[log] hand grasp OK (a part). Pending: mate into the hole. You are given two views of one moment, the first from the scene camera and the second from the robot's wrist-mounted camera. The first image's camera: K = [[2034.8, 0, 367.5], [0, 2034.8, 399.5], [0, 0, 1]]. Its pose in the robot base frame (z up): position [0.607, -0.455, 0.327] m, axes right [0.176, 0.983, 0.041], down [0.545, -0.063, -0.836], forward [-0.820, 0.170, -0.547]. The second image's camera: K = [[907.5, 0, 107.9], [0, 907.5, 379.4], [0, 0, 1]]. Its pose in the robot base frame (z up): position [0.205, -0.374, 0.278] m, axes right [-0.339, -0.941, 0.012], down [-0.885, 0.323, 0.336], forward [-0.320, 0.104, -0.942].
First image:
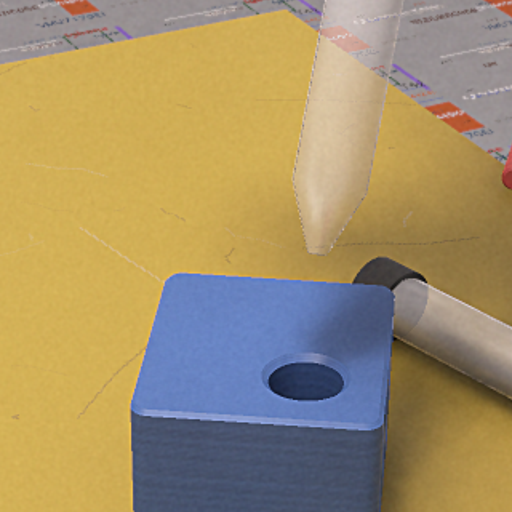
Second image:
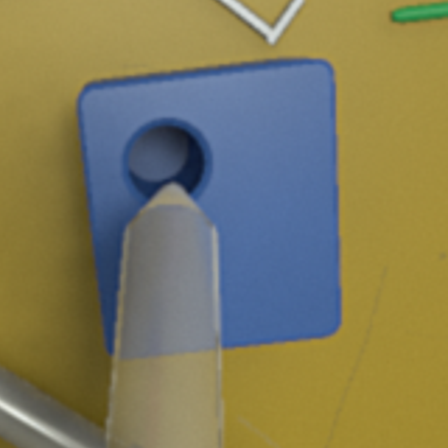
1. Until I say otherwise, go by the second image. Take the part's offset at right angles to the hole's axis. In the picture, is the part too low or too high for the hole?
It's too low in the picture.
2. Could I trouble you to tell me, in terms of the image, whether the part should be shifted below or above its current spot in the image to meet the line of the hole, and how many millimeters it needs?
Above, 2.0 mm
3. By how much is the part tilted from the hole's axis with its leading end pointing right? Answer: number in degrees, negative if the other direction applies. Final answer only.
4.4
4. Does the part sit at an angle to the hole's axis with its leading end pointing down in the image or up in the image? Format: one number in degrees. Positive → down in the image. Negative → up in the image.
-27.0
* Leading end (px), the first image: [316, 254]
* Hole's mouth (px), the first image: [306, 376]
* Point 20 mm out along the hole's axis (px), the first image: [308, 308]
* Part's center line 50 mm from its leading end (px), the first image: [354, 52]
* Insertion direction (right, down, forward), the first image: [-0.04, 0.84, 0.55]
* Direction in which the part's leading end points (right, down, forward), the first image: [-0.19, 0.98, 0.12]
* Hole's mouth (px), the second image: [167, 165]
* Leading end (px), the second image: [172, 193]
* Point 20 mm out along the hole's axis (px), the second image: [173, 175]
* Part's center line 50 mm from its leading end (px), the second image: [167, 359]
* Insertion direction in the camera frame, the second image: [-0.01, -0.34, 0.94]
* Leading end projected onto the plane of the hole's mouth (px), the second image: [161, 173]
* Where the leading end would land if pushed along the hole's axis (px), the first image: [313, 373]
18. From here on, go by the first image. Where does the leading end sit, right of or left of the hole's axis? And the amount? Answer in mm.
Right, 1.7 mm
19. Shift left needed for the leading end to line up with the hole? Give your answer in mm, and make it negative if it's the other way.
1.7
